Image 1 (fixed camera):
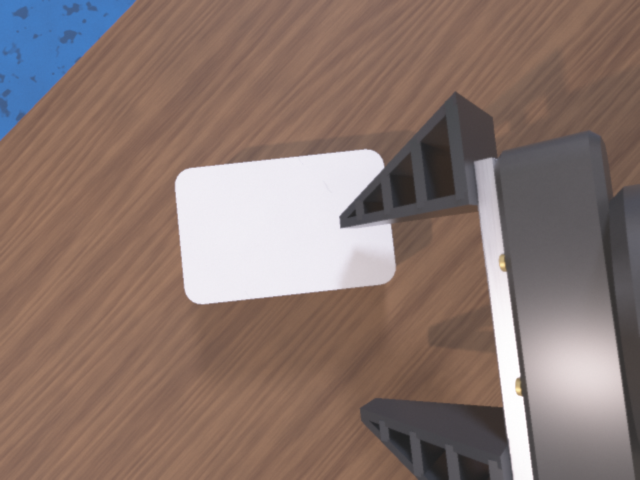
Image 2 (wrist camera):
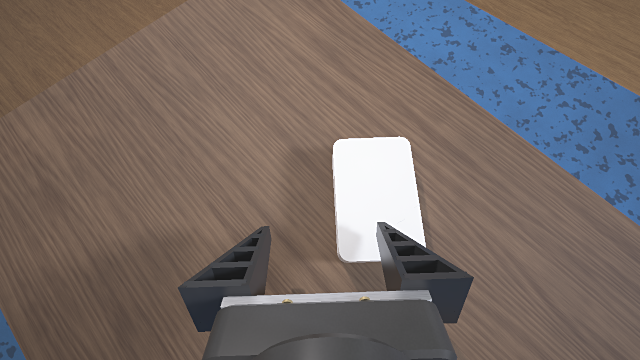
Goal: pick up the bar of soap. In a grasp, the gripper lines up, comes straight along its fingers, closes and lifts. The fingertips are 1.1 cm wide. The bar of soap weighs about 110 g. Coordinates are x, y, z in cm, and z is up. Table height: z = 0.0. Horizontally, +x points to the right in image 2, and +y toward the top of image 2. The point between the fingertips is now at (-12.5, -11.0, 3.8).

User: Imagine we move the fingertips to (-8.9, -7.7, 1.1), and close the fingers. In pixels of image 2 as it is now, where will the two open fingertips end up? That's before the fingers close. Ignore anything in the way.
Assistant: (326, 194) and (414, 190)

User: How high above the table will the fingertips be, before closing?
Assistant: 1.1 cm

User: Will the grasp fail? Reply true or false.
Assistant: false

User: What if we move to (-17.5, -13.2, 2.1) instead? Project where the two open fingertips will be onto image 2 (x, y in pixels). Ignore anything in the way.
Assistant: (201, 268) and (301, 264)

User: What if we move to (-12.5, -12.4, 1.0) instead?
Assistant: (276, 257) and (370, 254)

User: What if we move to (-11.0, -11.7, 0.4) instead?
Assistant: (298, 247) and (389, 244)

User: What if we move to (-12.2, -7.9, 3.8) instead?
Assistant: (278, 185) and (379, 181)

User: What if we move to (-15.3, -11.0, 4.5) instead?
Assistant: (224, 231) and (333, 227)

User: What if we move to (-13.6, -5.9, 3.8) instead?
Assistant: (259, 158) and (356, 154)
